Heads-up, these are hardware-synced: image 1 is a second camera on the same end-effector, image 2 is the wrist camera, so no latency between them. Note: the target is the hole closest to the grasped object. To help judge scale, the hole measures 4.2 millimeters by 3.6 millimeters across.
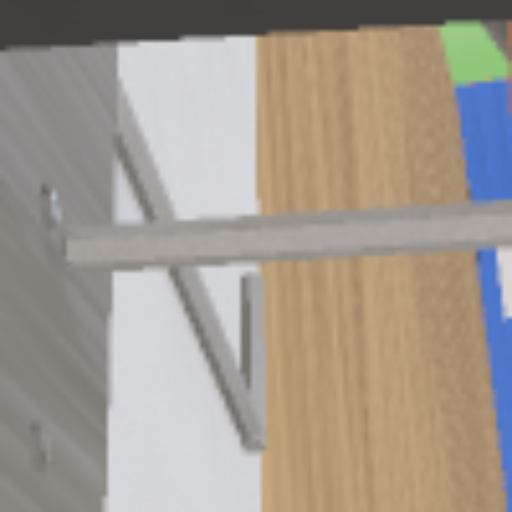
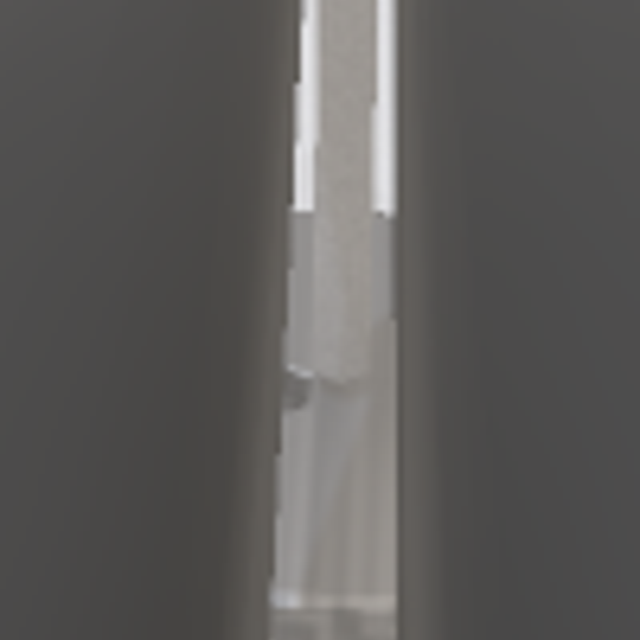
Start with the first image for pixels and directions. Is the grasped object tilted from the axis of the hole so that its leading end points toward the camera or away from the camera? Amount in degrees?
0°
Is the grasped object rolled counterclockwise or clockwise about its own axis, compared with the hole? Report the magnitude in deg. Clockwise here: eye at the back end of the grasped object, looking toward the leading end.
Hard to tell from this view: probably between 22° clockwise and 9° counterclockwise. I'd look again from closer, or from another side.
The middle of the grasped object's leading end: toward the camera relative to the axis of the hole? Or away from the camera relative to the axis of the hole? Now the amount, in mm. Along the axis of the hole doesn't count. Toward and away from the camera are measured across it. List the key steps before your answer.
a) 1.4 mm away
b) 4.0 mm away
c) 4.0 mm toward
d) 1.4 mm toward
The first image: leading end at [70, 250], hole at [49, 208]
The second image: leading end at [340, 363], hole at [276, 387]
Let g be the gap along the axis, d the offset away from the first image's camera, and s the offset downward in the first image
s ≈ 3.3 mm
In the first image it looks 1.1 mm out along the axis: 0.96 g + 0.3 d = 1.1
In the second image it looks 3.6 mm across the axis (right is positive): -0.38 d + 0.93 s = 3.6
Solving: g = 1.6 mm, d = -1.4 mm
So: d
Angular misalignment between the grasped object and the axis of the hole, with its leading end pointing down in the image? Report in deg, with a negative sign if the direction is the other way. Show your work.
Leading end at [70, 250]
30 mm back along its center line: [462, 226]
If it were straight, that would be at [462, 220]
The difference has a component of 6.6 px down in the image
At about 13.07 px/mm, that's 6.6 / 13.07 = 0.5 mm
Its back end leans asin(0.5 / 30) = 1° that way, so its leading end points up in the image
So: -1
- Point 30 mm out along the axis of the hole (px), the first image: [439, 178]
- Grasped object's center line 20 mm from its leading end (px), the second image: [347, 57]
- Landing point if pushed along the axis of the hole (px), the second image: [340, 387]
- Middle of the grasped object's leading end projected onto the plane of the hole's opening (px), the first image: [48, 252]
